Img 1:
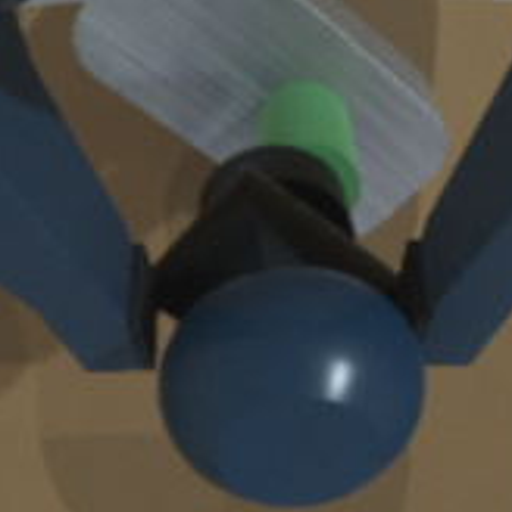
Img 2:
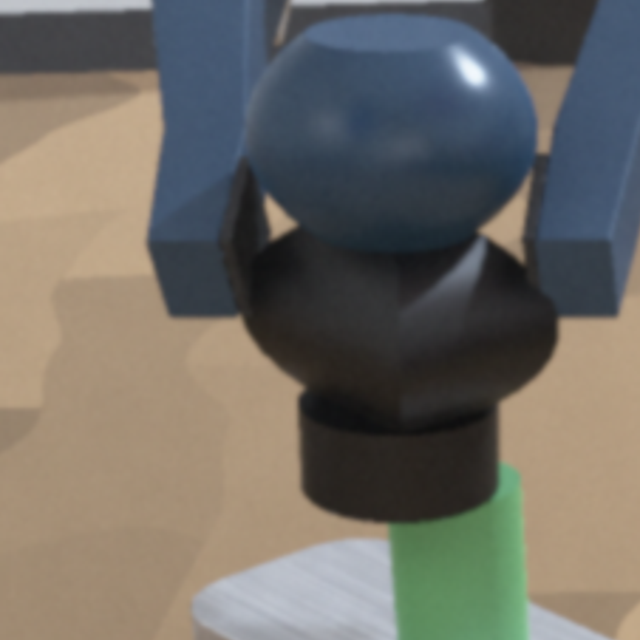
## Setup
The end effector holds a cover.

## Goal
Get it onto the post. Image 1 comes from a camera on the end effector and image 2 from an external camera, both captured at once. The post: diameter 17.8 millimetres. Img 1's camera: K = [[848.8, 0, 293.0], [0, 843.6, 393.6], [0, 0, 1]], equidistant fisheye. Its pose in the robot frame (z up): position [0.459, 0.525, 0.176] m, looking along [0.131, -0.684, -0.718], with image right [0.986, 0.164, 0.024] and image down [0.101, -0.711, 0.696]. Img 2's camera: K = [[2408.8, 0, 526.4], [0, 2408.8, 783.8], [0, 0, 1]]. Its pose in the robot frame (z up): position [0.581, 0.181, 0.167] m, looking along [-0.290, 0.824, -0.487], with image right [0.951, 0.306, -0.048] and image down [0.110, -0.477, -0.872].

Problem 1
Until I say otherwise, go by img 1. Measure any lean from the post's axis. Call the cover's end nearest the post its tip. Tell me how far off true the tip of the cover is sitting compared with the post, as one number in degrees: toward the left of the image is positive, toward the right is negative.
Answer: 3°

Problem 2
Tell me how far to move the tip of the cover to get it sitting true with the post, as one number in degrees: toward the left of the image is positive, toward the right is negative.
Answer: -3°

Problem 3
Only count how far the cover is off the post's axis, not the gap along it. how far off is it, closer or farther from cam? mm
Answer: farther, 3 mm

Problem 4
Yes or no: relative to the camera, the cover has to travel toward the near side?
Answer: Yes

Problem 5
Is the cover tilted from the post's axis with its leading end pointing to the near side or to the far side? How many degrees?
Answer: 0°
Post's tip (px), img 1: [308, 189]
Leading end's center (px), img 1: [272, 209]
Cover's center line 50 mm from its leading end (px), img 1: [295, 416]
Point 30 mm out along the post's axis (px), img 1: [316, 295]
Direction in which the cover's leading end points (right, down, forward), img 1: [-0.08, -0.69, 0.72]
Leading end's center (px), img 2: [400, 485]
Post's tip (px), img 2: [452, 481]
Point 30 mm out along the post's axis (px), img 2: [437, 254]
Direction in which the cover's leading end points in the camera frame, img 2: [0.00, 0.87, 0.49]
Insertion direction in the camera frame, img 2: [0.05, 0.87, 0.49]
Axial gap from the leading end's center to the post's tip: 1 mm
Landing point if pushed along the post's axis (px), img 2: [400, 491]
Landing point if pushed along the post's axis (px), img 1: [272, 207]

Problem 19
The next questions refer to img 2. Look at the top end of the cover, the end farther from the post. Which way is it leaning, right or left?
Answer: Right
